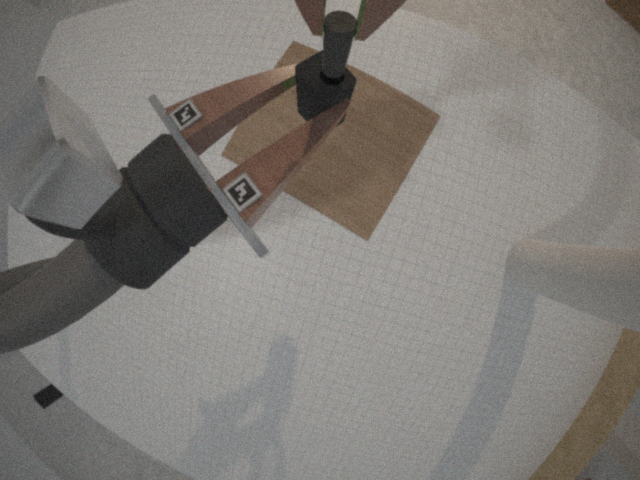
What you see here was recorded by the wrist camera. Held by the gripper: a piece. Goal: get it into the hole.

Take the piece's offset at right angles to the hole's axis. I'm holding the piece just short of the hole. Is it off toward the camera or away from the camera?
It's off away from the camera.
